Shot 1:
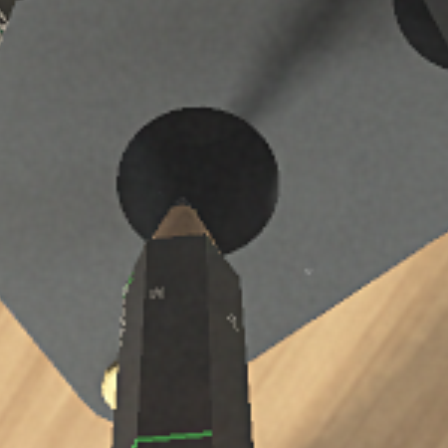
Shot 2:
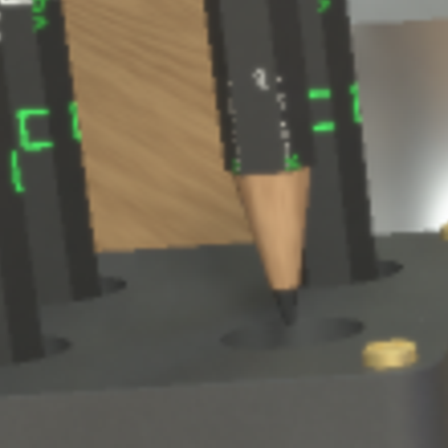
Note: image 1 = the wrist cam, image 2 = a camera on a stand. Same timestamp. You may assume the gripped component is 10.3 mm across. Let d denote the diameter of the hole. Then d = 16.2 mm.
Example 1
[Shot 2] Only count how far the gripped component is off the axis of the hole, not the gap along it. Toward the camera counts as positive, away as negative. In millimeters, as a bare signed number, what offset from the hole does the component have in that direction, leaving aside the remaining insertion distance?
2.0
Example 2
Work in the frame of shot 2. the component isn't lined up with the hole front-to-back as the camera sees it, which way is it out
forward, toward the camera
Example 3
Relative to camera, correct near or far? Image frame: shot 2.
Far
